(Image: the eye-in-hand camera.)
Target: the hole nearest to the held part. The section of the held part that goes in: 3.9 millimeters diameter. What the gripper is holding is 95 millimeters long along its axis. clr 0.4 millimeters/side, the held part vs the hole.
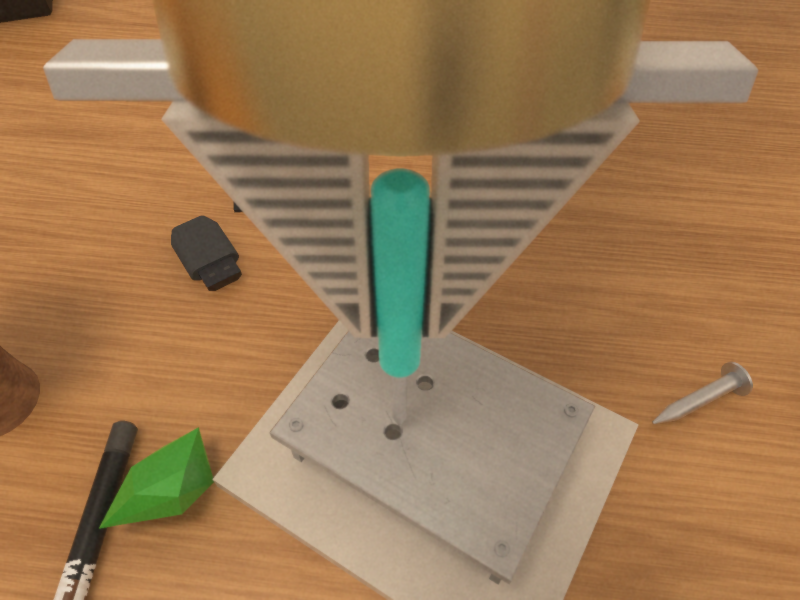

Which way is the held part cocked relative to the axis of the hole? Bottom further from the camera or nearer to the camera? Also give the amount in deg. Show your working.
Bottom at (399, 424)
50 mm back along its center line: (399, 330)
If it were straight, that would be at (399, 328)
The difference has a component of 1.6 px nearer to the camera
At about 3.88 px/mm, that's 1.6 / 3.88 = 0.4 mm
Its back end leans asin(0.4 / 50) = 0° that way
=> 0°

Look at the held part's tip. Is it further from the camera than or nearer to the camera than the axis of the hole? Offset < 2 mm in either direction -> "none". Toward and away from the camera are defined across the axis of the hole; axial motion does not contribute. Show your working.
Bottom at (399, 424), hole at (393, 430)
Gap along the axis ≈ 2.8 mm
Pushed straight in, it lands at (399, 428)
Its miss has a component of 2.2 px further from the camera
Scale that way ≈ 3.29 px/mm
Offset = 2.2 / 3.29 = 0.7 mm
=> none
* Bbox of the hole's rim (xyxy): [384, 423, 401, 438]
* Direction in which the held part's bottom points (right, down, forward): [0.00, 0.57, 0.82]
